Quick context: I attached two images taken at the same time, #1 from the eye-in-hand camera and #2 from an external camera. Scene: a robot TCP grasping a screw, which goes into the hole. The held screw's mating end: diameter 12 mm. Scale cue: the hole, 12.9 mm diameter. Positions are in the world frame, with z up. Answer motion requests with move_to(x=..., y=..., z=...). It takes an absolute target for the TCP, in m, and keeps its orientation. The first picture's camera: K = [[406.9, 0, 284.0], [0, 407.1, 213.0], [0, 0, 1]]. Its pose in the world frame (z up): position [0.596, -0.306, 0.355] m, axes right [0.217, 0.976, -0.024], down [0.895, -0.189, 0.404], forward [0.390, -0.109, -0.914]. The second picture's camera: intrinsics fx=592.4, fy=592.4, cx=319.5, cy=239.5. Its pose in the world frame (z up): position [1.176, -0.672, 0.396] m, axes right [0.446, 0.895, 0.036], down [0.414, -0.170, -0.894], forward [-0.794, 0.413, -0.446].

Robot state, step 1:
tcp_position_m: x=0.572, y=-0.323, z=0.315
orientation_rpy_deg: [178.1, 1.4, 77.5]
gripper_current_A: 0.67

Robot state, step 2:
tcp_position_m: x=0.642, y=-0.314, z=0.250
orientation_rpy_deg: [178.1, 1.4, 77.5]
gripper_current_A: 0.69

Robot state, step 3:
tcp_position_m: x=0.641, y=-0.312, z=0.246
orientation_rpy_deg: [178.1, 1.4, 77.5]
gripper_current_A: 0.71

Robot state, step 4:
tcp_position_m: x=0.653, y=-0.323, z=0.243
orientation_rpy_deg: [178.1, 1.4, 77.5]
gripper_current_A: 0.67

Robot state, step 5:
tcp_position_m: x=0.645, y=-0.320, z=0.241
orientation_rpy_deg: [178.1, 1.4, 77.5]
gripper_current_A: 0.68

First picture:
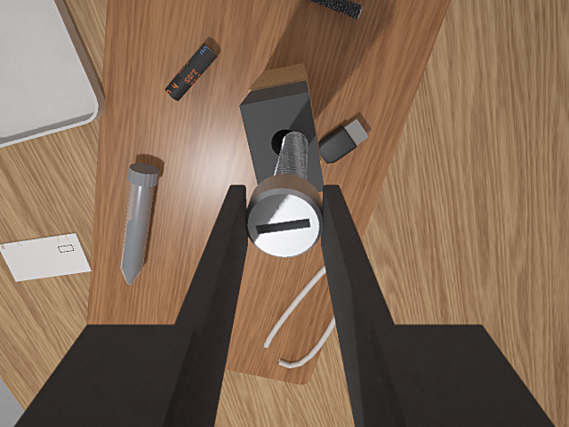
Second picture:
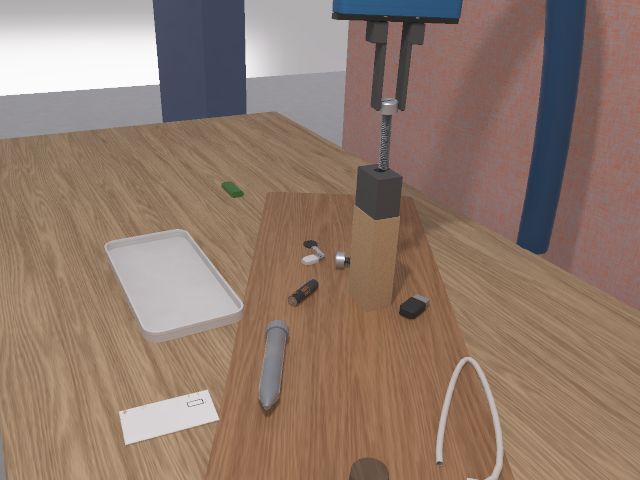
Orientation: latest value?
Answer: [178.1, 1.4, 77.5]

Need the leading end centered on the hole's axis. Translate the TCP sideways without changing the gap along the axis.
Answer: move_to(x=0.645, y=-0.325, z=0.241)

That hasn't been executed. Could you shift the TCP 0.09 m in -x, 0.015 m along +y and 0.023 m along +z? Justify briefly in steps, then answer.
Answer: Now at x=0.645, y=-0.320, z=0.241
Move by x=-0.090, y=0.015, z=0.023
x: 0.645 - 0.090 = 0.555
y: -0.320 + 0.015 = -0.305
z: 0.241 + 0.023 = 0.264
Answer: move_to(x=0.555, y=-0.305, z=0.264)
